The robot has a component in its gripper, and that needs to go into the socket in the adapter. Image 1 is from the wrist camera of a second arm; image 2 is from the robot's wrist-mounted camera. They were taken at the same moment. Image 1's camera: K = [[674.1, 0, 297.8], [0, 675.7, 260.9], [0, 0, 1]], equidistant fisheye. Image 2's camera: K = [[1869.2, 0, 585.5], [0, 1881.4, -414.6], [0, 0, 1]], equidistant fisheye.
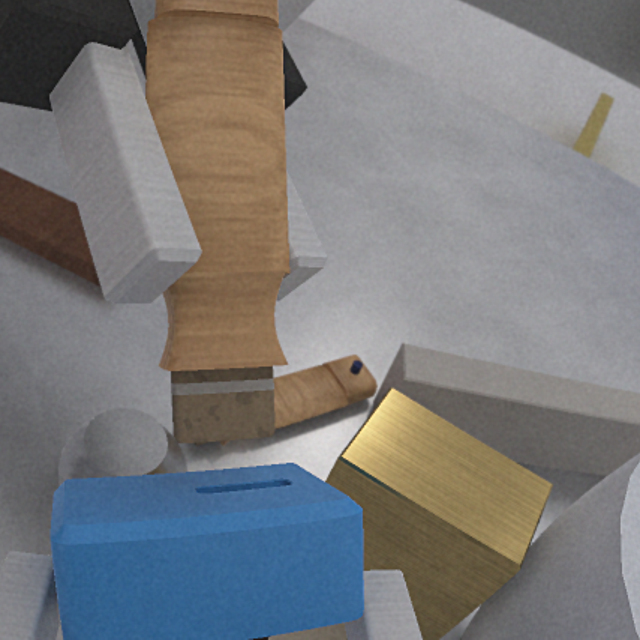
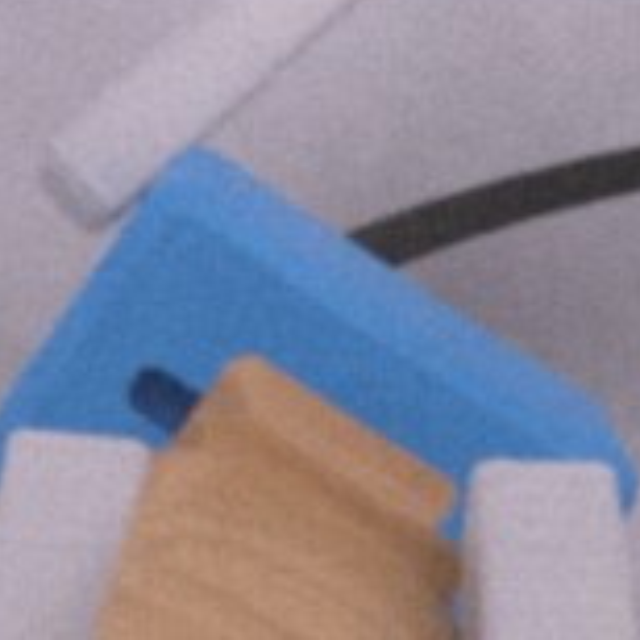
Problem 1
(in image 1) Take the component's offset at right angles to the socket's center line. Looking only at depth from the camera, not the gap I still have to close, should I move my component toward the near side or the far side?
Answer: Toward the far side.
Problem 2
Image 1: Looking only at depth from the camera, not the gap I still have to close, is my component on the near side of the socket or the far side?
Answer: It's on the near side.
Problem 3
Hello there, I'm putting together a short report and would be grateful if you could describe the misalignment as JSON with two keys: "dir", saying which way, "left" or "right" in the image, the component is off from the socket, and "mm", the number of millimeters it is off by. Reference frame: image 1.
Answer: {"dir": "left", "mm": 2.1}
